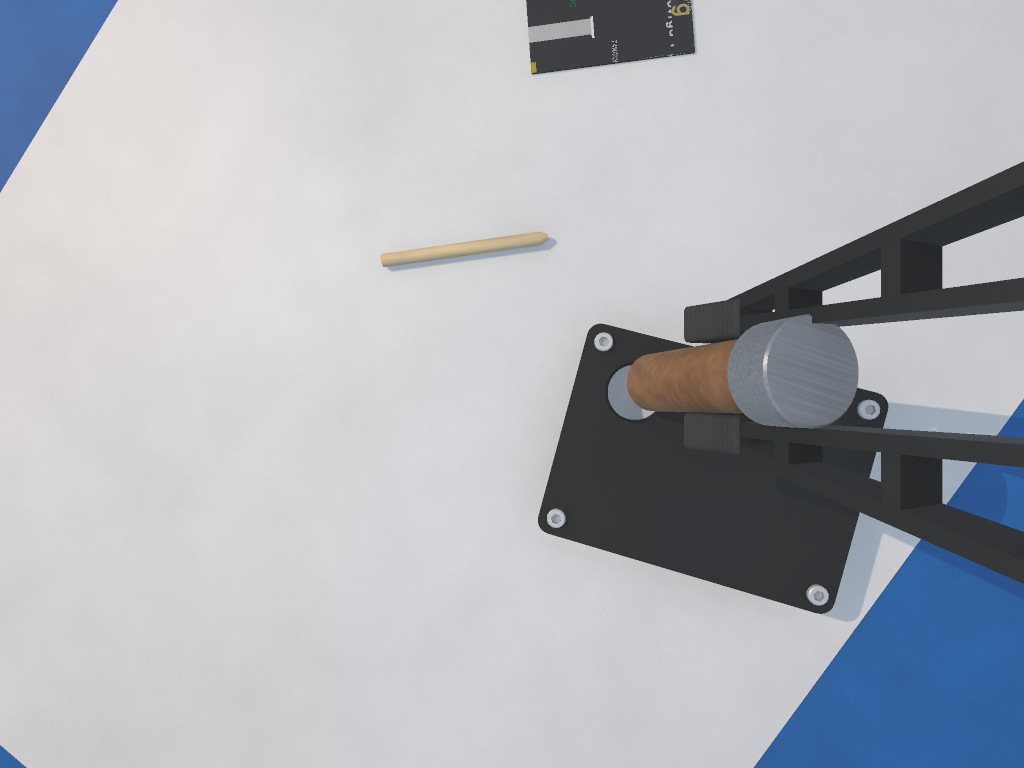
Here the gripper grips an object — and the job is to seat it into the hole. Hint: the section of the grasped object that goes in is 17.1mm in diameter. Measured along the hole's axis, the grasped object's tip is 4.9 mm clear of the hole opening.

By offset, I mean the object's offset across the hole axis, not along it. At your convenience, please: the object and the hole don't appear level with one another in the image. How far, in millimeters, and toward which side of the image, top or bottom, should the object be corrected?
Toward the bottom, 2.9 mm
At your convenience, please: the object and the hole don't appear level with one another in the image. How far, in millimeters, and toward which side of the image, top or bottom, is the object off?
Toward the top, 2.9 mm
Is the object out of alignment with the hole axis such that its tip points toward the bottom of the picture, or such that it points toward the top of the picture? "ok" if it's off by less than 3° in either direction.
ok
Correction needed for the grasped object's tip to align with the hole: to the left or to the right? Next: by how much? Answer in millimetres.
4.5 mm left
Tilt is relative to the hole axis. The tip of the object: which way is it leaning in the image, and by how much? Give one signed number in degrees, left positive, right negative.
21°
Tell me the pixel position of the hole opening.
[636, 392]
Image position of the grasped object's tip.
[653, 382]
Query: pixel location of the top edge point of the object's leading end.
[652, 353]
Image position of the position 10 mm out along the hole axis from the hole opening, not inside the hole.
[639, 392]
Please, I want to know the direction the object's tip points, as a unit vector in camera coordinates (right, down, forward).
[-0.25, 0.03, 0.97]
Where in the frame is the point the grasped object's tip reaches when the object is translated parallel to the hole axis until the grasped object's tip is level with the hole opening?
[651, 382]
